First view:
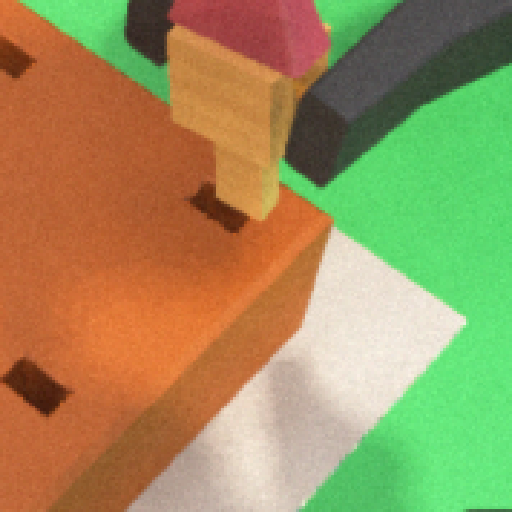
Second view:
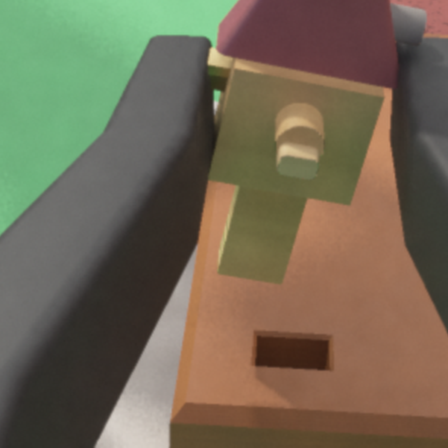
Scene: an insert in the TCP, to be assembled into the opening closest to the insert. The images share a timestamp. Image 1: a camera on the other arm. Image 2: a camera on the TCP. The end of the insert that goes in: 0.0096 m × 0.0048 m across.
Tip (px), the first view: (246, 201)
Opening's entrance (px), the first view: (221, 205)
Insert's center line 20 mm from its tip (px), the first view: (247, 113)
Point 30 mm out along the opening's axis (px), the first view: (240, 91)
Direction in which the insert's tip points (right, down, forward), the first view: [0.10, 0.52, 0.85]
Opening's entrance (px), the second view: (293, 350)
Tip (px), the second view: (249, 268)
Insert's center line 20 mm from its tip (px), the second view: (280, 157)
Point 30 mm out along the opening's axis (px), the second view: (309, 181)
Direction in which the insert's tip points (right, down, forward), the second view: [-0.24, 0.88, 0.42]
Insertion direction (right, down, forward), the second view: [-0.08, 0.90, 0.42]
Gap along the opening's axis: 11.4 mm
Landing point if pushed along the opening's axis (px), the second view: (245, 328)
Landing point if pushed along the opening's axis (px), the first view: (239, 240)
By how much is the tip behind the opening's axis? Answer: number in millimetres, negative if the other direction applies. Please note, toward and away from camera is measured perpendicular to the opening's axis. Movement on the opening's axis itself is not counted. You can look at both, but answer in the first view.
-7.0
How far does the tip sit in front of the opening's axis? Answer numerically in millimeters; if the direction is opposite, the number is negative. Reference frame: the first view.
7.0
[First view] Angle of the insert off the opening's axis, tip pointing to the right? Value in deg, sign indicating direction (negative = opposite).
7
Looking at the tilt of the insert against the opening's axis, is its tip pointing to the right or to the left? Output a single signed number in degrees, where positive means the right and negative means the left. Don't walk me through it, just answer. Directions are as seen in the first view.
7
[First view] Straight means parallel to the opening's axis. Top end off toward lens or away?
away
